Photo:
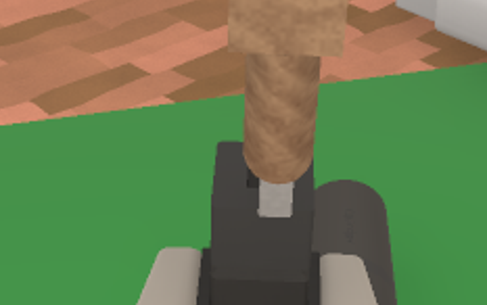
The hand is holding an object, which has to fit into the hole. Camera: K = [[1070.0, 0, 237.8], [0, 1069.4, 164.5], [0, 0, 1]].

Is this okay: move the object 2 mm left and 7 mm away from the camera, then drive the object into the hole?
Yes. It's already straight, so go ahead.
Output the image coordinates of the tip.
(275, 202)
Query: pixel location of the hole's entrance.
(263, 174)
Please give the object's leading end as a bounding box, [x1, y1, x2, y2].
[258, 187, 291, 218]
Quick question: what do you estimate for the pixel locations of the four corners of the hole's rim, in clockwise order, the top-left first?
(248, 160), (280, 161), (280, 189), (246, 188)
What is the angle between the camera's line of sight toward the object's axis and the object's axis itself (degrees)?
51
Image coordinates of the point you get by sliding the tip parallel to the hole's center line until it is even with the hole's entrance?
(274, 205)
